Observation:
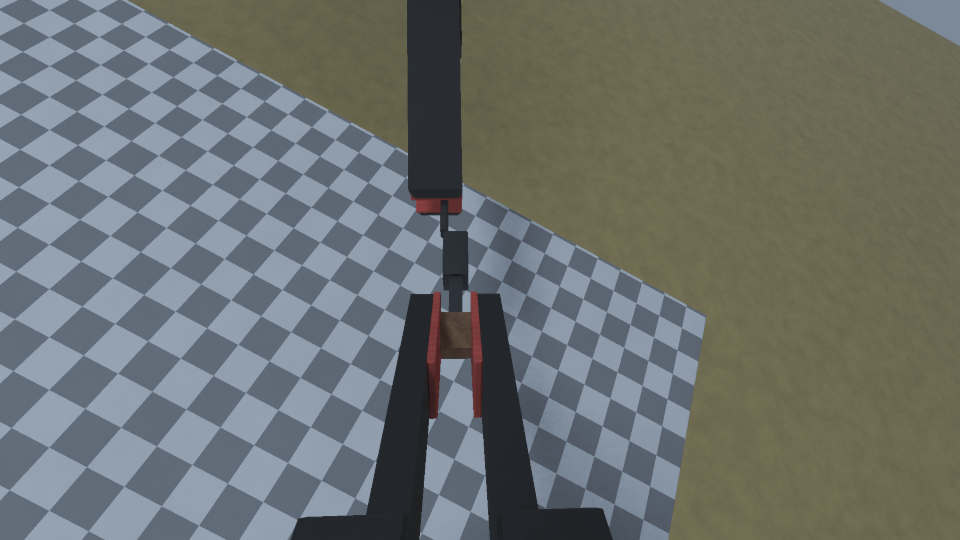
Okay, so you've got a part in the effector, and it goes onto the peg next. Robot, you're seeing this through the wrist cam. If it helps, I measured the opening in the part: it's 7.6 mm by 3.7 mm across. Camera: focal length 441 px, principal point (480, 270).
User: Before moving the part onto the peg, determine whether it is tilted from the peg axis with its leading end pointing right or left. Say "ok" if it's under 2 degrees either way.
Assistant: ok
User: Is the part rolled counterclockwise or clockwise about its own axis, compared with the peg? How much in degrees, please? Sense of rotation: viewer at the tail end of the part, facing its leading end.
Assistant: 0 degrees
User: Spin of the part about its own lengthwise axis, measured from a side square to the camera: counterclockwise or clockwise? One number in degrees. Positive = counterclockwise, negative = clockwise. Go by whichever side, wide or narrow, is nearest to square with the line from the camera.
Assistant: 1
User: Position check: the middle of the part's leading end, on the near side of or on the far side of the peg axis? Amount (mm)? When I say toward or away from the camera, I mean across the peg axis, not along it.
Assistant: 1.8 mm to the near side
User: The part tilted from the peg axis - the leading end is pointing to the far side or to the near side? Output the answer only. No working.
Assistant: Far side
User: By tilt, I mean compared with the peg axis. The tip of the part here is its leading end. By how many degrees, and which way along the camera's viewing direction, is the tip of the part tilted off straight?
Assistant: 4° away from the camera
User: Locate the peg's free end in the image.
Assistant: (444, 233)
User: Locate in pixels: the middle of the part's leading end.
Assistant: (455, 240)
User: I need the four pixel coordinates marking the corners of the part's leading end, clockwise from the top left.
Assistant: (442, 230), (467, 230), (467, 249), (444, 249)
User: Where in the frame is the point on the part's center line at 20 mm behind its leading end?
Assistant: (455, 286)
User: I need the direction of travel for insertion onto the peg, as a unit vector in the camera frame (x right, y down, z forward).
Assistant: [-0.04, -0.91, 0.42]
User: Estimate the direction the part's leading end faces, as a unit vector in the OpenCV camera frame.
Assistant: [-0.03, -0.87, 0.48]
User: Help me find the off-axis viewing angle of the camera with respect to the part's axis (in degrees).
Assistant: 57
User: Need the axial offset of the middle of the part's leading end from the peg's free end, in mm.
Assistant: 3.8
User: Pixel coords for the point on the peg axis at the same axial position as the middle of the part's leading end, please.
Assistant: (444, 242)
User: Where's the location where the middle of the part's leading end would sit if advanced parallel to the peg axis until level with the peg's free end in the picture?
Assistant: (455, 231)
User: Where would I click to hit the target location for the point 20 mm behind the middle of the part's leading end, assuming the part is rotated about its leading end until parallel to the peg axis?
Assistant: (456, 288)
